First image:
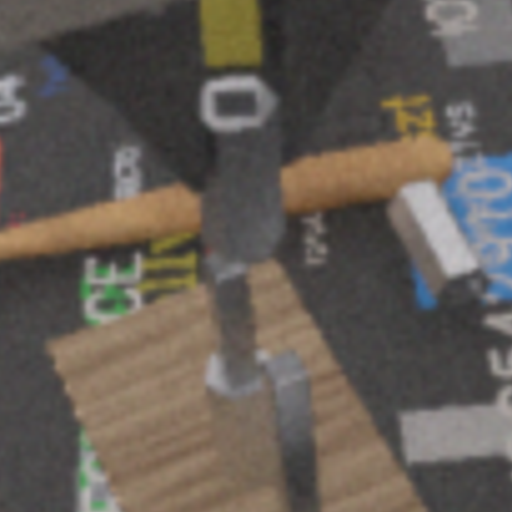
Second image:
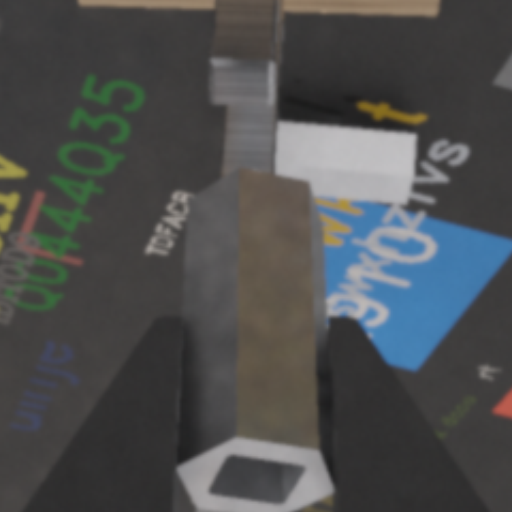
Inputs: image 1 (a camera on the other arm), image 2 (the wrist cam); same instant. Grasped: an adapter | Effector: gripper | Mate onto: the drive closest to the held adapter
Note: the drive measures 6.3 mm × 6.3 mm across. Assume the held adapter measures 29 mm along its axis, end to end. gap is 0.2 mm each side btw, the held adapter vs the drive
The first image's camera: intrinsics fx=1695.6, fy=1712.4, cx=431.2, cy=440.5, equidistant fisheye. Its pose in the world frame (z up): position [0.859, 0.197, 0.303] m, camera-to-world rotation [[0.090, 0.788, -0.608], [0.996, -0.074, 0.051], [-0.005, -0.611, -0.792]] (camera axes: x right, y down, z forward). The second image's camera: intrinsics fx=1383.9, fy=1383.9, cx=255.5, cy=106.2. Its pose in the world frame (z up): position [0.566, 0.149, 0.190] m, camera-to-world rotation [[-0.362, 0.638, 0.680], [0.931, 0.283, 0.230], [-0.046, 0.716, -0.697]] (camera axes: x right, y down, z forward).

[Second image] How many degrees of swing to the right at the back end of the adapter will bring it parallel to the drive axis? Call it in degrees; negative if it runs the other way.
-3
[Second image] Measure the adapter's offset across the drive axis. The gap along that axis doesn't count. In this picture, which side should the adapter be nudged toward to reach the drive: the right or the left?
It should be nudged toward the left.
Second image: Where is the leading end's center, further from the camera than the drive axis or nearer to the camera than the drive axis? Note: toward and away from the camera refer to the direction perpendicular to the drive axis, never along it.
Further
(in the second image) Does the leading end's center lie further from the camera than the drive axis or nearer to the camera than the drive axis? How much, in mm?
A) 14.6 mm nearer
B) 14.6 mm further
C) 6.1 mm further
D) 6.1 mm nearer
C
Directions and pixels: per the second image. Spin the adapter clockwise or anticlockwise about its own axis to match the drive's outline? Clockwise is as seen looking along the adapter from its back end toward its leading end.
Anticlockwise
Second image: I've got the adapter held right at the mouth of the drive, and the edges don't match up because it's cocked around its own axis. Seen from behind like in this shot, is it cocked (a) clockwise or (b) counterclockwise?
a
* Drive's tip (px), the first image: (224,261)
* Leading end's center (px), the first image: (243,237)
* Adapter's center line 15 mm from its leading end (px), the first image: (238,169)
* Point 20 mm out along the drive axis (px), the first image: (212,176)
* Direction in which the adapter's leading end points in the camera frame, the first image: [-0.04, 0.63, 0.78]
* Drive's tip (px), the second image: (241,86)
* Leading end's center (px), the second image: (256,210)
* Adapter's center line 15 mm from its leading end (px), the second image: (256,341)
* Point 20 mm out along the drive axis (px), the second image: (229,247)
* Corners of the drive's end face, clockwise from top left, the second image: (213,66), (268,67), (268,106), (214,104)
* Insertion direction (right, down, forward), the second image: [0.05, -0.72, 0.70]
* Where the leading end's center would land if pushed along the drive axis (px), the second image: (261,130)
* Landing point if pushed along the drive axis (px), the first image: (248,281)
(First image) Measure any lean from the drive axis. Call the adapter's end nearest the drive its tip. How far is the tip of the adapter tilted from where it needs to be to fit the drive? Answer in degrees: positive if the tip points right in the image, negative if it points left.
-3°
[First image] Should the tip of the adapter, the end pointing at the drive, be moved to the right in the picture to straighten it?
Yes
